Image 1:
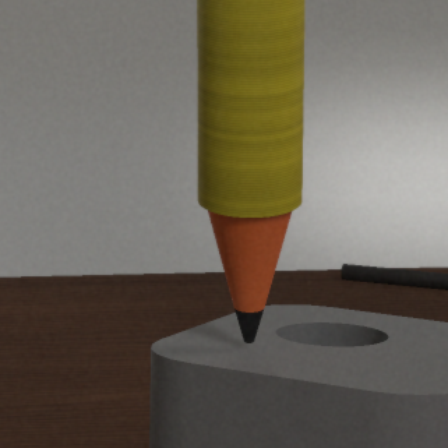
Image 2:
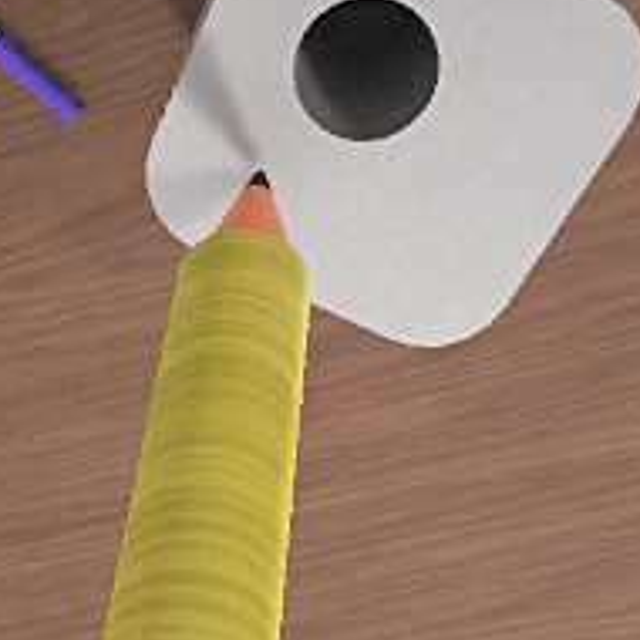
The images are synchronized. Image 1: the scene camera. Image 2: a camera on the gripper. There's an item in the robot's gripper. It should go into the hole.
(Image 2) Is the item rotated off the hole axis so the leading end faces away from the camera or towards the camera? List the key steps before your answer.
Leading end at (260, 175)
50 mm back along its center line: (221, 436)
If it were straight, that would be at (225, 361)
The difference has a component of 79.9 px away from the camera
At about 8.31 px/mm, that's 79.9 / 8.31 = 9.6 mm
Its tail end leans asin(9.6 / 50) = 11° that way, so its leading end points towards the camera
Final answer: Towards

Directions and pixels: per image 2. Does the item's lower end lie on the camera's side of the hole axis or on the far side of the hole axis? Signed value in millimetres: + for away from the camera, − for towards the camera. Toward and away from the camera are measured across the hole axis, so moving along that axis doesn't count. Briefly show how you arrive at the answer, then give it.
Image 2: leading end at (260, 175), hole at (365, 70)
Image 1: leading end at (249, 341), hole at (331, 334)
Let g be the gap along the axis, d the offset away from image 2's camera, and s the offset to the right in image 2
s ≈ -11.9 mm
In image 2 it looks 12.7 mm out along the axis: 0.3 g + 0.95 d + 0.11 s = 12.7
In image 1 it looks -1.7 mm out along the axis: 0.98 g - 0.21 d - 0.01 s = -1.7
Solving: g = 1.2 mm, d = 14.4 mm
Final answer: 14.4
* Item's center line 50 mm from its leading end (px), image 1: (250, 35)
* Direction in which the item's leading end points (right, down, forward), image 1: [0.05, 0.95, 0.32]
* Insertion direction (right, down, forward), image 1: [0.00, 0.99, 0.14]
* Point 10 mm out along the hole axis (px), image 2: (365, 97)
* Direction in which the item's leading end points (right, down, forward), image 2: [0.14, -0.73, 0.67]
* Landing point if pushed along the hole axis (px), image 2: (260, 172)
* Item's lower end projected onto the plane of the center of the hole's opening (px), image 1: (248, 349)

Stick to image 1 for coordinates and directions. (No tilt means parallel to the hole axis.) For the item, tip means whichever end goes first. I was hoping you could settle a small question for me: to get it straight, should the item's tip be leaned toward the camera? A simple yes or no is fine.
Yes

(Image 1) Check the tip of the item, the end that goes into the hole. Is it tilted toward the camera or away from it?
Away from it

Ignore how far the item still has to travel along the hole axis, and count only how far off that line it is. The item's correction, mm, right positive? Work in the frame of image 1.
13.0 mm

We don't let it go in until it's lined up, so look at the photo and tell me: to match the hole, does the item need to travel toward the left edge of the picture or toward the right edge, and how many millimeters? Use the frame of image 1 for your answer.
Toward the right edge, 13.0 mm

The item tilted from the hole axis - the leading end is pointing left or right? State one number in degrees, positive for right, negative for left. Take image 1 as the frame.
1
